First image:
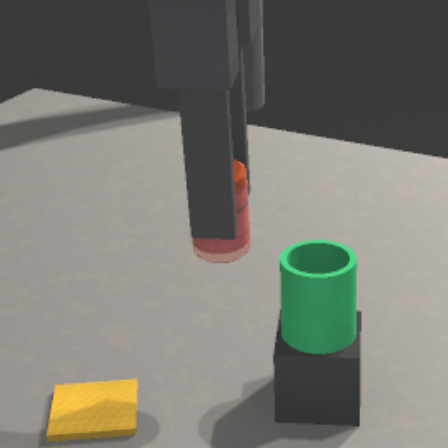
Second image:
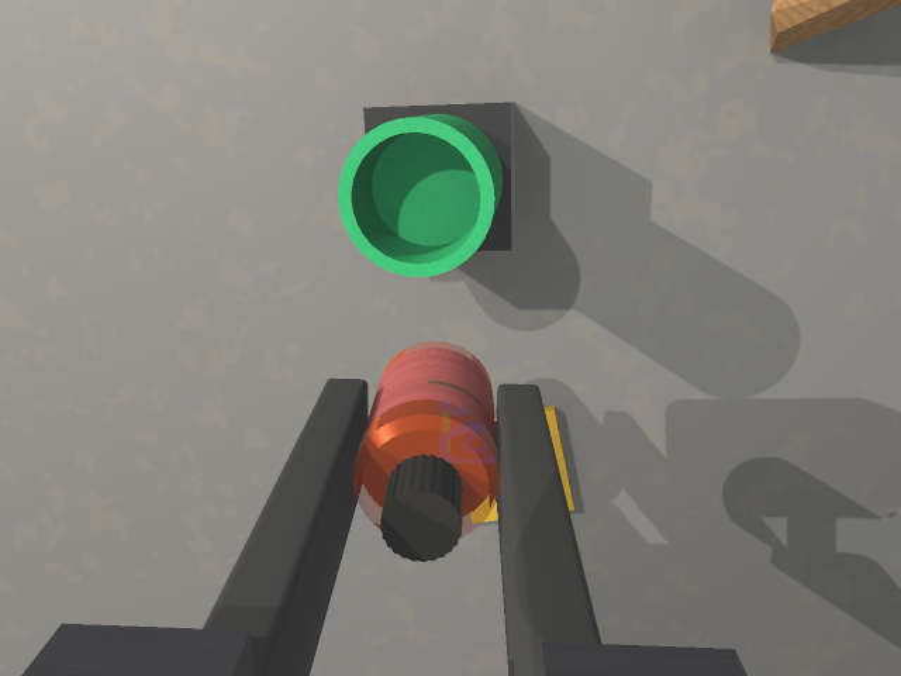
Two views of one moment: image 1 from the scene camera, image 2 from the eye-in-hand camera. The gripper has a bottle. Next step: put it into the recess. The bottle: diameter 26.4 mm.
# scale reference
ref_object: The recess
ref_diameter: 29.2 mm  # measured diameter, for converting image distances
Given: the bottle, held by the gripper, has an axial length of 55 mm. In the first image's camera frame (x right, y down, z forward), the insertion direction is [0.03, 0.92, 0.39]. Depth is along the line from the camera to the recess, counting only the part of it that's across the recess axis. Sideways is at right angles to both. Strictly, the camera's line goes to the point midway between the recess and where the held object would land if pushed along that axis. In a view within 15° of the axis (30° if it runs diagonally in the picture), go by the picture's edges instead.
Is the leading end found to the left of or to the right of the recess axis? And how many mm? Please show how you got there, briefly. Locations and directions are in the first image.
Leading end at [222, 249], recess at [318, 257]
Gap along the axis ≈ 5.1 mm
Pushed straight in, it lands at [222, 259]
Its miss has a component of 95.7 px to the left
Scale that way ≈ 2.17 px/mm
Offset = 95.7 / 2.17 = 44.1 mm
Answer: 44.1 mm left
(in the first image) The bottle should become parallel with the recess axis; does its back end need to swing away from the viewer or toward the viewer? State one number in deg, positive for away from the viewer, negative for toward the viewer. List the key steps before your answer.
If it were straight, the bottle would be seen about 62° from end-on
It's seen about 56° from end-on
Its back end leans 62 - 56 = 6° toward the viewer, so its leading end points away from the viewer
Answer: 6
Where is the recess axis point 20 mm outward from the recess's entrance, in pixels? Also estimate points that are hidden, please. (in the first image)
[317, 219]
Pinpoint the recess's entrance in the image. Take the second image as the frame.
[415, 200]
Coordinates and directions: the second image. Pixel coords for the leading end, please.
[436, 391]
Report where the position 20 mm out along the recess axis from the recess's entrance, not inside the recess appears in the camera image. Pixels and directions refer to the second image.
[398, 213]
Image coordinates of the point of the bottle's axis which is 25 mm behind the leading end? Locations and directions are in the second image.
[430, 440]
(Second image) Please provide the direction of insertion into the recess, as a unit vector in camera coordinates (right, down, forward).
[0.12, -0.31, 0.94]
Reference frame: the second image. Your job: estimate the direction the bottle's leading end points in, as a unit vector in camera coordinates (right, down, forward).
[0.03, -0.31, 0.95]
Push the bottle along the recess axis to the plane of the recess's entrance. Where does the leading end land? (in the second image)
[438, 383]
